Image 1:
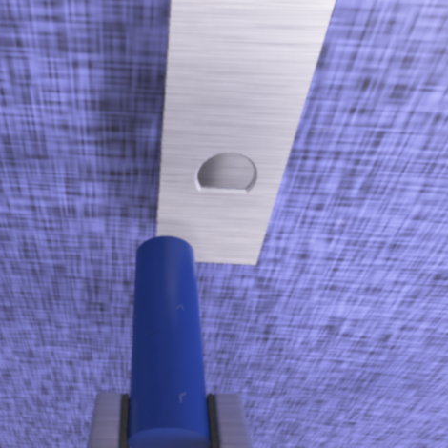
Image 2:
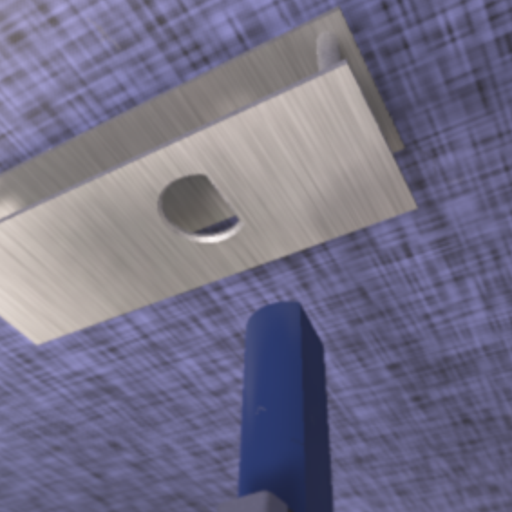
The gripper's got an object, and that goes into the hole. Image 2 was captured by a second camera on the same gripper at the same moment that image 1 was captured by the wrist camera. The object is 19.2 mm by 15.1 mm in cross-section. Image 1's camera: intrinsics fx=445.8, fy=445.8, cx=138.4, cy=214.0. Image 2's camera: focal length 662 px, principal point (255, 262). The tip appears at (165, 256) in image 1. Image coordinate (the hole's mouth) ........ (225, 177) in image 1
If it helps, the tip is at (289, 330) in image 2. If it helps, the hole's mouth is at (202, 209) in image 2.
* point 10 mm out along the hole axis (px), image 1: (228, 196)
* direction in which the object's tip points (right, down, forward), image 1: [0.03, -0.70, 0.72]
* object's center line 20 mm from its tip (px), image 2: (289, 407)
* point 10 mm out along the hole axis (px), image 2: (199, 239)
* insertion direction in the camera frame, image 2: [0.03, -0.72, 0.70]
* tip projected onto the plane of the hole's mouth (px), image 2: (288, 246)
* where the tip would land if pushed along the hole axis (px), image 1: (166, 201)
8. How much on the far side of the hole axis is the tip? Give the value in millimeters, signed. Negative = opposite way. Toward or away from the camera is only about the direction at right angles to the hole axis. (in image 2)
+10.6
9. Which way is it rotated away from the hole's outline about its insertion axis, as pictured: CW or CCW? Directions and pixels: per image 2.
CW
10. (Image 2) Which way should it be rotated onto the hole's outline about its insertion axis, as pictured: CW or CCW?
CCW
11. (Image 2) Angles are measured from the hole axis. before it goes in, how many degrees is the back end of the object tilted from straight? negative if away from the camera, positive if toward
+2°
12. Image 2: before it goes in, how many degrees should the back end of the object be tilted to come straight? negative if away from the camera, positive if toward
-2°
